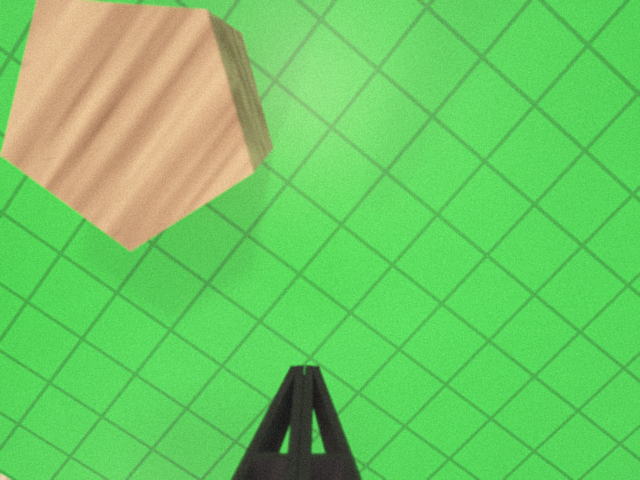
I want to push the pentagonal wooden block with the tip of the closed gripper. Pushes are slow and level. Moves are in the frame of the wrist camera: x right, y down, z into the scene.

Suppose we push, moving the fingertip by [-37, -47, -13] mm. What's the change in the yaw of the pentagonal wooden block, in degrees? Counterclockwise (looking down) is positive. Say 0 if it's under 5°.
-45

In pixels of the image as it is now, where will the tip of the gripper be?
[101, 145]

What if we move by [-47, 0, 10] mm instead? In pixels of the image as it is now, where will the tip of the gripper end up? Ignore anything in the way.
[99, 372]

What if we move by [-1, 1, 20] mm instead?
[301, 365]
